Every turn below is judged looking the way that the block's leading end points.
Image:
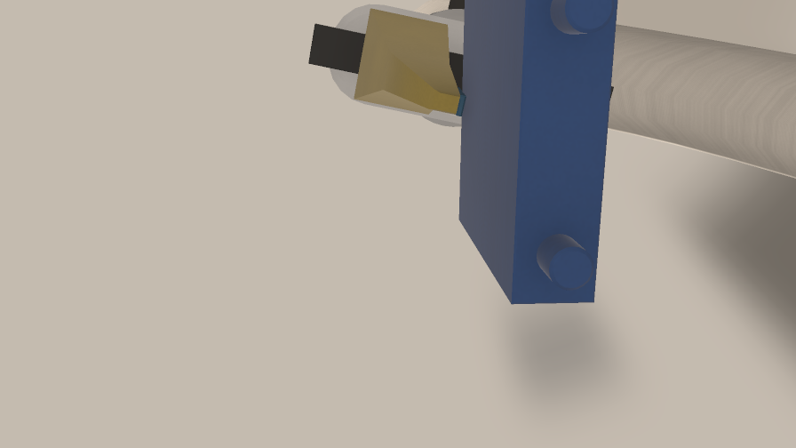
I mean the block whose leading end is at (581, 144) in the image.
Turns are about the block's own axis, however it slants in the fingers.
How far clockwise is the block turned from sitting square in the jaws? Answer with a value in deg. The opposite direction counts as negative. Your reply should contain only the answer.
11

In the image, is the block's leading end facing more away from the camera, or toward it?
Toward
